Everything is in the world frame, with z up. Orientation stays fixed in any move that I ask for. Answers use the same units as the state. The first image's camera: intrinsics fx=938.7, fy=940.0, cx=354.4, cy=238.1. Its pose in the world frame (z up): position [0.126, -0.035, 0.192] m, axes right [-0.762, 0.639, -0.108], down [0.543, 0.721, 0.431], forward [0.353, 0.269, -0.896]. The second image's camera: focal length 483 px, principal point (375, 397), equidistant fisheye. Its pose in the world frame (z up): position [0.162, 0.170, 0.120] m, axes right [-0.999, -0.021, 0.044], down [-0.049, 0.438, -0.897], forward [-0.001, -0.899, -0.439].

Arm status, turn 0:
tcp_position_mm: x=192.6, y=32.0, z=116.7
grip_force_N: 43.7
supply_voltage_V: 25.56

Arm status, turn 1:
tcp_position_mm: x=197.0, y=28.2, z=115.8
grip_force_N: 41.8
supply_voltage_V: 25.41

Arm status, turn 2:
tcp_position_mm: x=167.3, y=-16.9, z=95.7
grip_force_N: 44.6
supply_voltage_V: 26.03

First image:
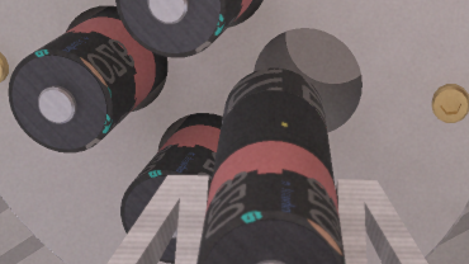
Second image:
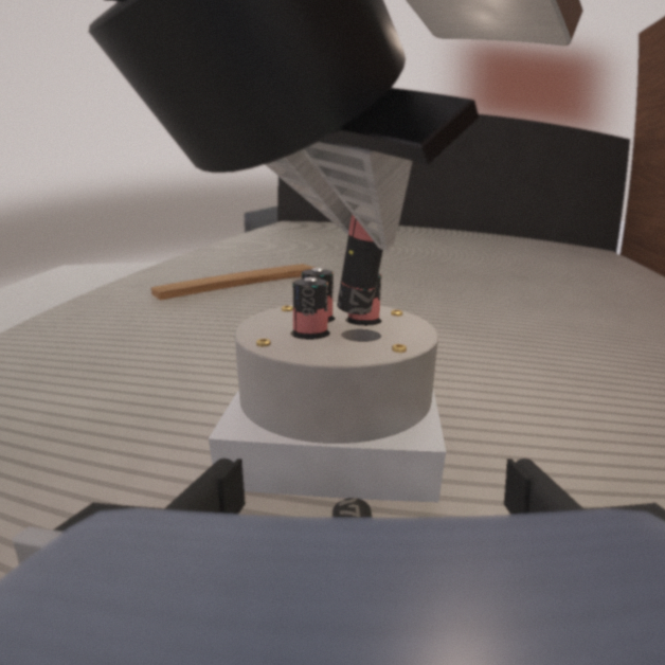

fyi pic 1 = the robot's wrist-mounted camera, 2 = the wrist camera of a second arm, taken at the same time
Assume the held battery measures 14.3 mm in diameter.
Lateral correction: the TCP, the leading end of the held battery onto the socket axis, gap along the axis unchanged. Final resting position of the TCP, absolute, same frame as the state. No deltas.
x=163.9, y=-16.3, z=95.7
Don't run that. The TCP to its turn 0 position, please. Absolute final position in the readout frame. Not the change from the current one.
x=192.6, y=32.0, z=116.7
